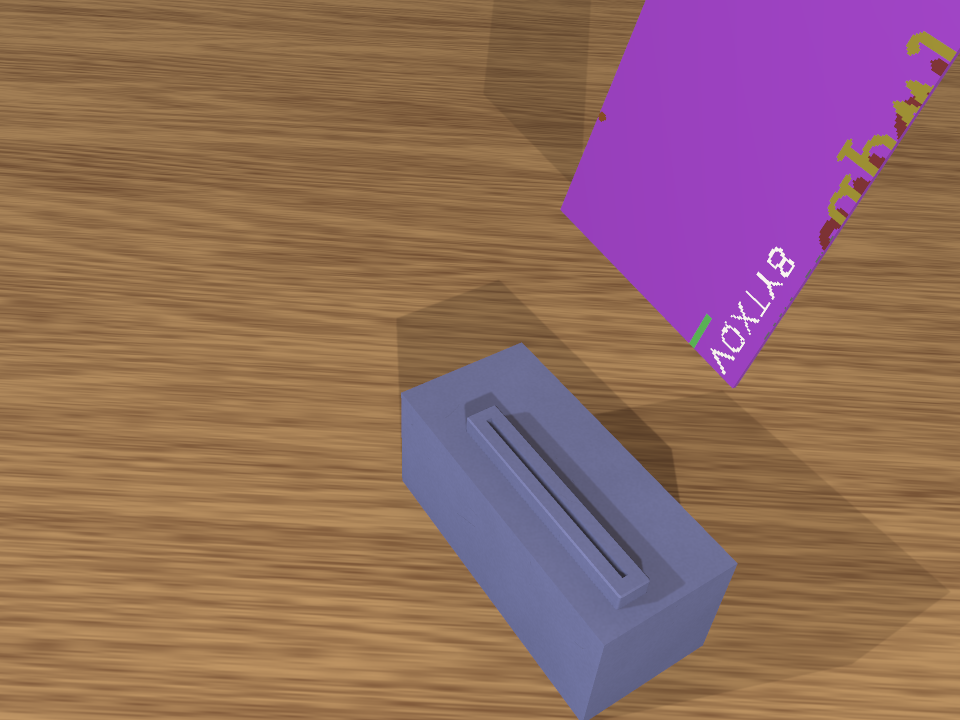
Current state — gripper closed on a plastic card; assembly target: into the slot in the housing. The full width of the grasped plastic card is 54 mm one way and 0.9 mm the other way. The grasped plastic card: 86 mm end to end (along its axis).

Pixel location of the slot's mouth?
[552, 492]
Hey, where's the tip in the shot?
[641, 292]
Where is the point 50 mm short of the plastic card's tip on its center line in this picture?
[761, 60]
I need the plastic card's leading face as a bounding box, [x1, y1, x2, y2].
[563, 213, 730, 383]
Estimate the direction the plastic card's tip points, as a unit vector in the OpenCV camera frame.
[-0.27, 0.70, 0.66]
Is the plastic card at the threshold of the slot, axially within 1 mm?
no
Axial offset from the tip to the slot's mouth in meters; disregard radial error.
0.060 m
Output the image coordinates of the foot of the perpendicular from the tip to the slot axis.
[584, 299]
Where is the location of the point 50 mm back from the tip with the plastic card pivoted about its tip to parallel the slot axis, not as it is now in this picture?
[694, 50]
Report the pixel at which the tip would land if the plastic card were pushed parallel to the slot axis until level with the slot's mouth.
[598, 484]
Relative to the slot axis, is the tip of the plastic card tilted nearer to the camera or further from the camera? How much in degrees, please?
nearer, 3.1°
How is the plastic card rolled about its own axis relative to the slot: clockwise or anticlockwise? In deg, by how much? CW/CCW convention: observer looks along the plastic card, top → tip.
anticlockwise, 0.6°
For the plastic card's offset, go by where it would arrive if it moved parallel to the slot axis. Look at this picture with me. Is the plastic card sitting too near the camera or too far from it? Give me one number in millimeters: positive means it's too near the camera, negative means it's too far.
-5 mm
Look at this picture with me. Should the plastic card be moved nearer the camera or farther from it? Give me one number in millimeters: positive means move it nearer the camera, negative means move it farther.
+5 mm
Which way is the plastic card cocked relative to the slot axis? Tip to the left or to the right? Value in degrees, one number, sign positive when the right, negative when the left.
-12.5
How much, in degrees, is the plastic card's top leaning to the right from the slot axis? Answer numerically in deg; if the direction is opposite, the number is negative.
12.5
